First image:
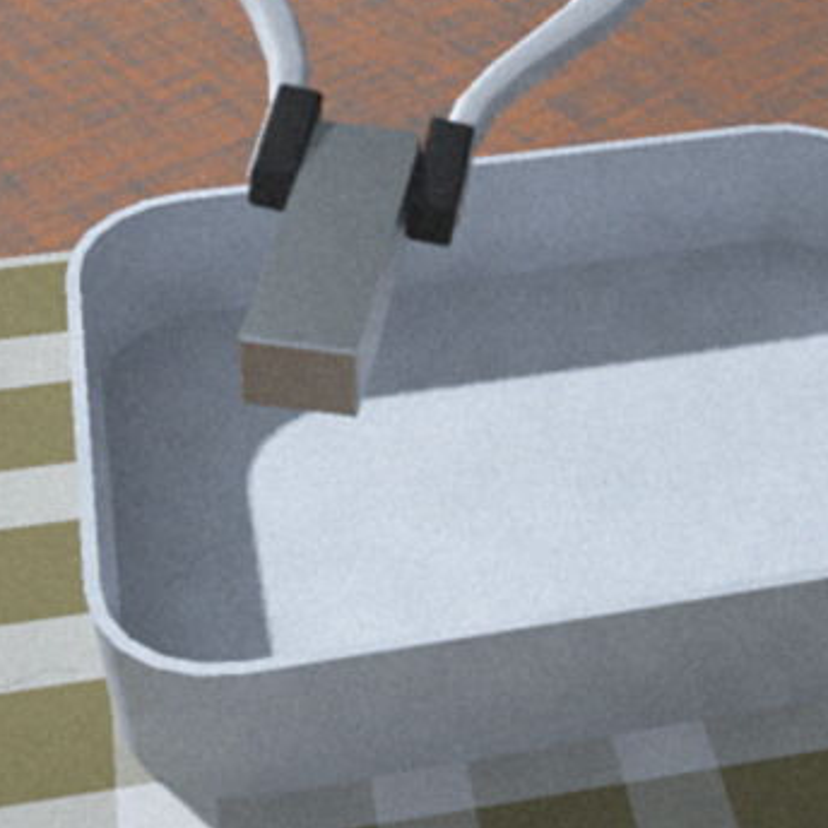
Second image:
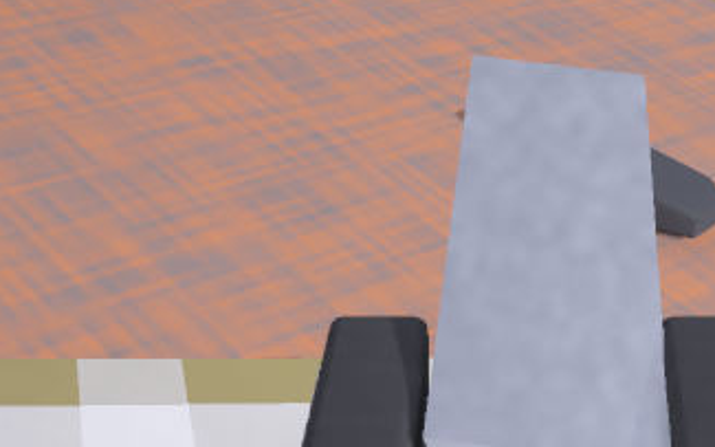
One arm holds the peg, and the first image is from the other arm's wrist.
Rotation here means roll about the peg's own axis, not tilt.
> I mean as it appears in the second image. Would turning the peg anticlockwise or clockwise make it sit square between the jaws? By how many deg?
Anticlockwise, 6.8 deg

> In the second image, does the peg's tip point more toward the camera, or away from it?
Away
